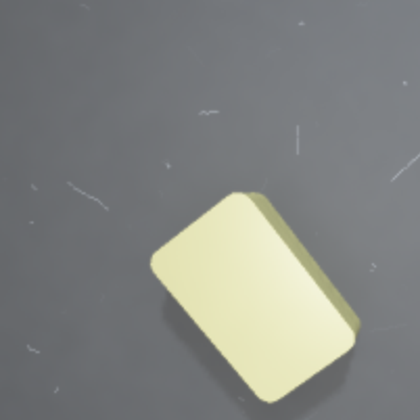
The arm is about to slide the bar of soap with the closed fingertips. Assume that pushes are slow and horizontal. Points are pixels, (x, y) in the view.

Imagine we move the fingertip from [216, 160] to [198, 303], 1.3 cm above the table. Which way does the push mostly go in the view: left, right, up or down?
down

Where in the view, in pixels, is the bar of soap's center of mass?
[262, 296]

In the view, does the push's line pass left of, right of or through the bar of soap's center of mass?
Left of it

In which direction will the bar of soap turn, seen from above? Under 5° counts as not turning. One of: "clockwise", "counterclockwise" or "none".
counterclockwise
